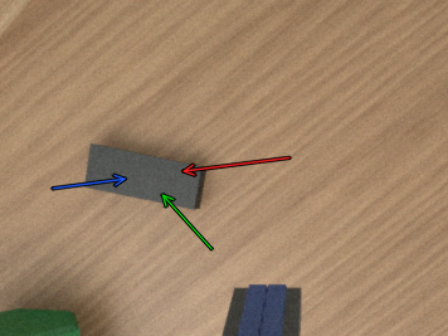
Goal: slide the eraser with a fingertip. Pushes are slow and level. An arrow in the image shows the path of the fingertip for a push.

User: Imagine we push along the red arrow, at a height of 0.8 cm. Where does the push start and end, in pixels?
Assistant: From (289, 157) to (184, 171)

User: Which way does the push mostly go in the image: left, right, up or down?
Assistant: left

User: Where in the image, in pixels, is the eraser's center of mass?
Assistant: (147, 177)

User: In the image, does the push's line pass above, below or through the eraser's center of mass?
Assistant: Through it

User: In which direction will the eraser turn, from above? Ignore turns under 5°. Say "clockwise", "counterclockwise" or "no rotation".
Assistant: no rotation
